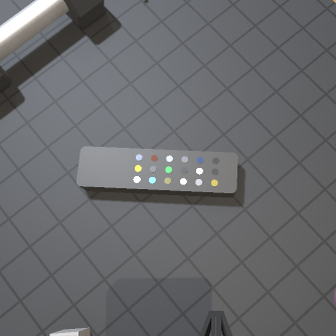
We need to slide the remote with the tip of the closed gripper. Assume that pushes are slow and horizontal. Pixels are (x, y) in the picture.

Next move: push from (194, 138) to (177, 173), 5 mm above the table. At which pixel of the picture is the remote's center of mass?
(158, 172)

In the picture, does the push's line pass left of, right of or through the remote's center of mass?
Right of it

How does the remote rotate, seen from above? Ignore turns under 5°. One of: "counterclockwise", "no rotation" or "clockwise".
clockwise
